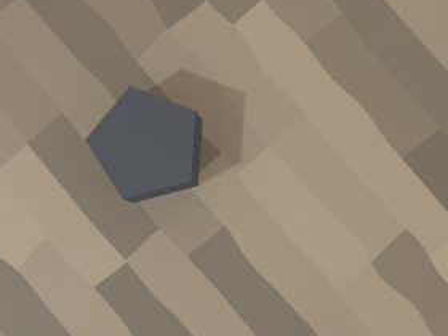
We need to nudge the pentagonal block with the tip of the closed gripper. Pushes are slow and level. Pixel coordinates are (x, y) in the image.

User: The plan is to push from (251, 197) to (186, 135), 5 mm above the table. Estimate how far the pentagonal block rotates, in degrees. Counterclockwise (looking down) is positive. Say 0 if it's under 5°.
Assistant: 26
